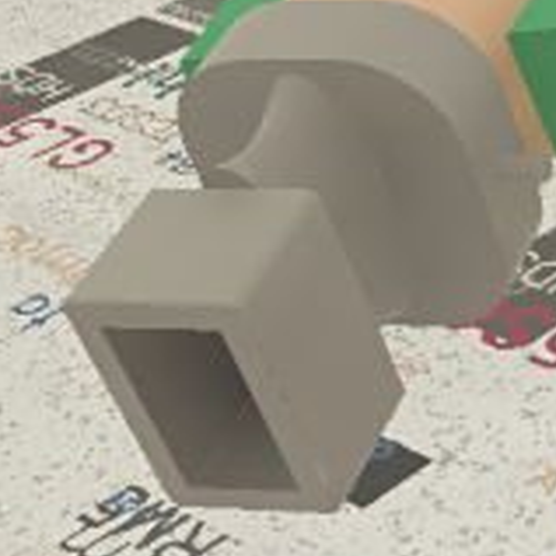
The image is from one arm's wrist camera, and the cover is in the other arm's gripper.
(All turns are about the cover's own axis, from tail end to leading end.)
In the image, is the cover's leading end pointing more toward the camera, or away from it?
Toward
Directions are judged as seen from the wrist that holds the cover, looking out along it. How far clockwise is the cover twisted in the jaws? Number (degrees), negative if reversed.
-4
